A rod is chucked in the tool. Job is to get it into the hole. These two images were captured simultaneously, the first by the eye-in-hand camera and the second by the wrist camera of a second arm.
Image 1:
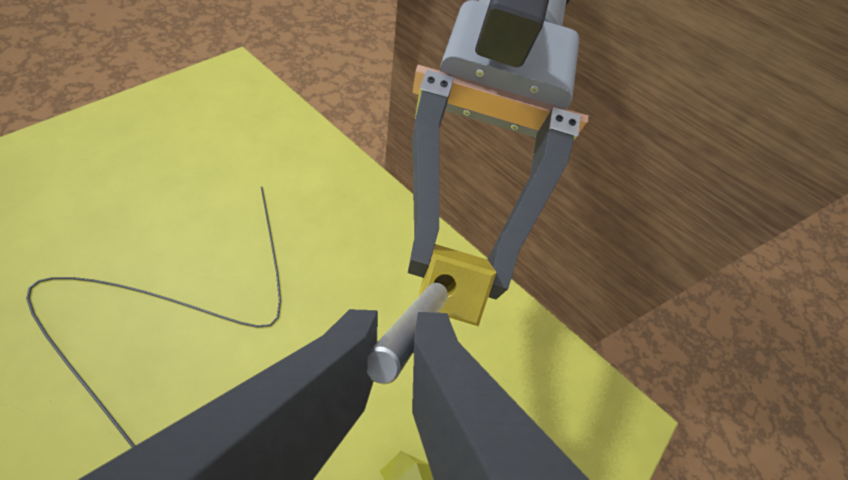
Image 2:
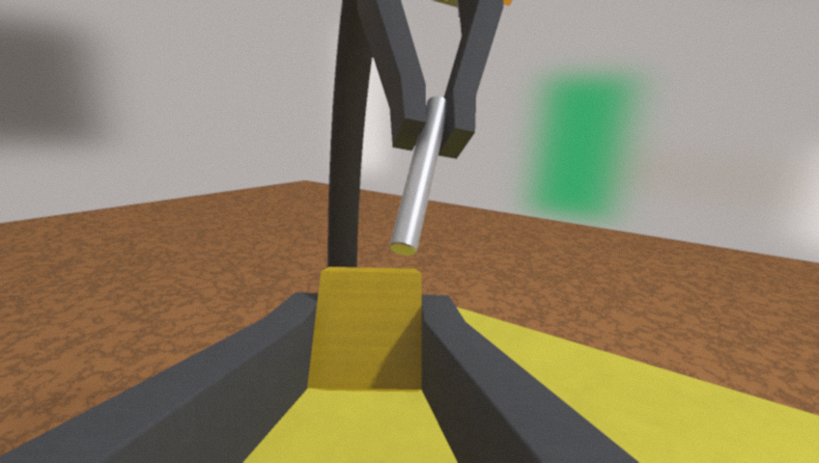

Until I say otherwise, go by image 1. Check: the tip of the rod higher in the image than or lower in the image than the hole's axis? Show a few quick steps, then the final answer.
Tip at (436, 293), hole at (445, 285)
Gap along the axis ≈ 10.9 mm
Pushed straight in, it lands at (436, 287)
Its miss has a component of 1.8 px toward the bottom of the picture
Scale that way ≈ 2.13 px/mm
Offset = 1.8 / 2.13 = 0.8 mm
Final answer: Lower
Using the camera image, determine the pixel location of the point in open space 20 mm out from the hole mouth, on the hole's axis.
(446, 298)
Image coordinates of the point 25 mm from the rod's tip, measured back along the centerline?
(423, 311)
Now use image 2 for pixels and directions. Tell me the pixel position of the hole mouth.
(391, 278)
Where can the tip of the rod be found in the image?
(402, 250)
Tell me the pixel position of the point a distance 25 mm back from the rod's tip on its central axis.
(416, 191)
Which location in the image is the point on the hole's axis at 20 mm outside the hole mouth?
(393, 224)
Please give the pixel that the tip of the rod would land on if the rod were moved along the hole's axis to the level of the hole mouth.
(401, 280)
